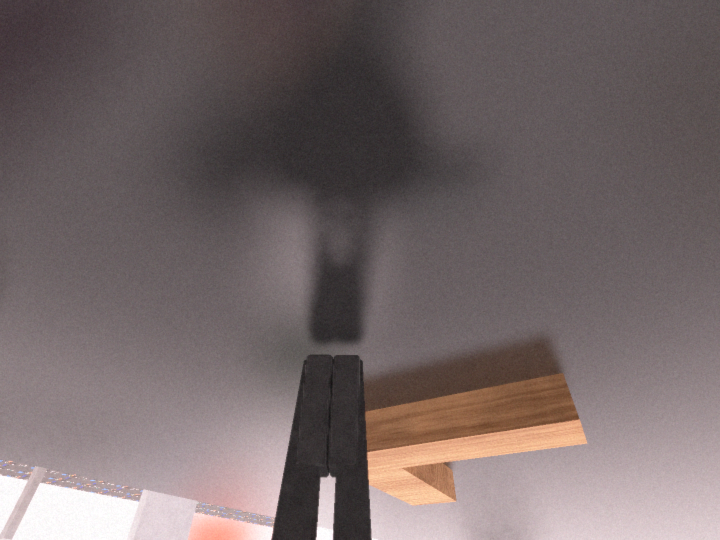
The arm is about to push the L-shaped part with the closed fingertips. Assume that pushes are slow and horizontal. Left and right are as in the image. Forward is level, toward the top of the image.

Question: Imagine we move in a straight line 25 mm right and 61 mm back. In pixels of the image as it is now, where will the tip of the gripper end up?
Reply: (399, 432)

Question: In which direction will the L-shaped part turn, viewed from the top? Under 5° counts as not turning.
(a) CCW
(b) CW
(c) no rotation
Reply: c
